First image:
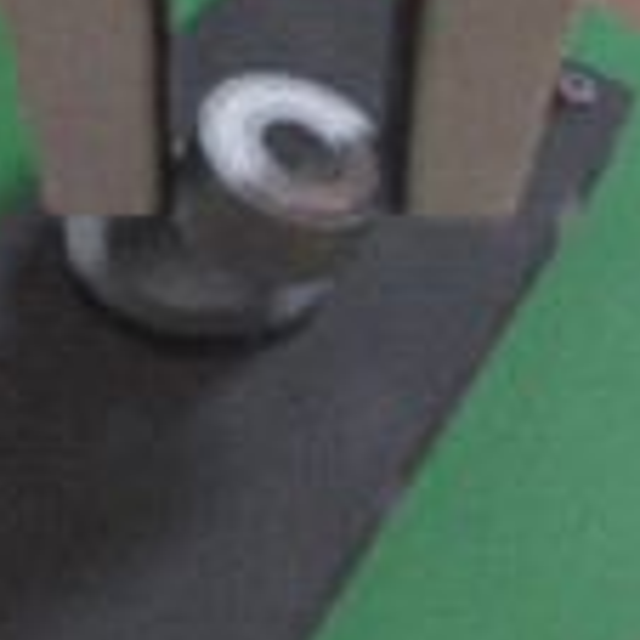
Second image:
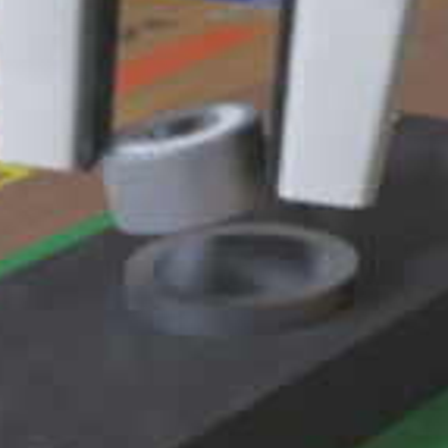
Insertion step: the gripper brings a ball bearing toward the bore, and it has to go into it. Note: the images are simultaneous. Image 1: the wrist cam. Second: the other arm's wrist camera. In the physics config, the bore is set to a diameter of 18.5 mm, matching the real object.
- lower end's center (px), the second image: (195, 202)
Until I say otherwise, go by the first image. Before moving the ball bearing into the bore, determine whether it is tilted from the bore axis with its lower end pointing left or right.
left
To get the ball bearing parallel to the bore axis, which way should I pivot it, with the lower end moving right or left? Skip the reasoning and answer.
right
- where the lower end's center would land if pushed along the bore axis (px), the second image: (198, 254)
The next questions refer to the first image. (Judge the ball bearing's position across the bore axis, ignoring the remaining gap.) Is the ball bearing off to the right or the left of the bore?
It's off to the right.
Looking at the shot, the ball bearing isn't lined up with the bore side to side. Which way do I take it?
Left
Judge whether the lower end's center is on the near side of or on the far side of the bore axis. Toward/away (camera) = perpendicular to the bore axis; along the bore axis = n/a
near side
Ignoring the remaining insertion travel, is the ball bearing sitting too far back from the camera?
No.
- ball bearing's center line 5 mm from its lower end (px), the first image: (284, 172)
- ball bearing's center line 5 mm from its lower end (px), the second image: (184, 157)
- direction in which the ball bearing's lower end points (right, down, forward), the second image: [0.25, 0.92, 0.29]
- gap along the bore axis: 5.9 mm
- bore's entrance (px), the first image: (201, 233)
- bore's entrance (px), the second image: (241, 263)
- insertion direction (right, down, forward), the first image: [-0.13, 0.49, 0.86]
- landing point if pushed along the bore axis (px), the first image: (255, 256)
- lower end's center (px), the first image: (264, 210)
